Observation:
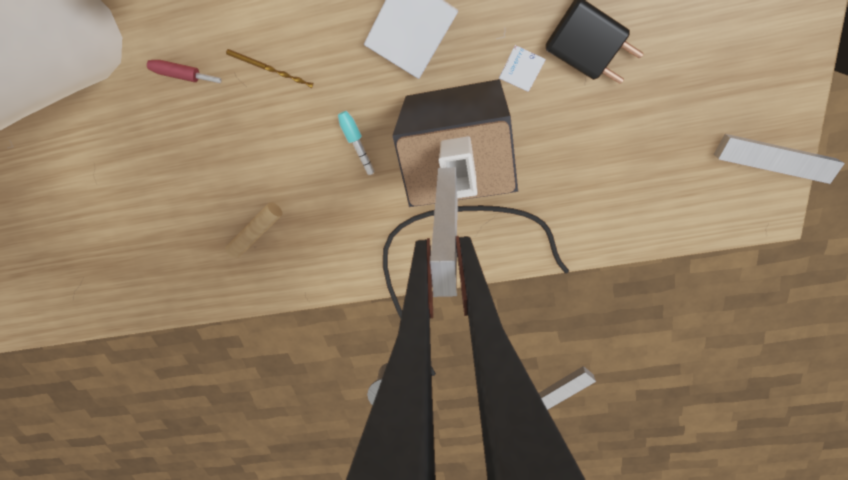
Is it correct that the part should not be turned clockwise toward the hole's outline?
Yes
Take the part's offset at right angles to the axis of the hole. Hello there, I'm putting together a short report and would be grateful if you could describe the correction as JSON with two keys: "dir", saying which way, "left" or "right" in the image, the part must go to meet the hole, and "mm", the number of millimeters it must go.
{"dir": "right", "mm": 5}
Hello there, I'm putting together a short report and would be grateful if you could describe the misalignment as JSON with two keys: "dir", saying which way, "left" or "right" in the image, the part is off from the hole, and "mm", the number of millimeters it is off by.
{"dir": "left", "mm": 5}
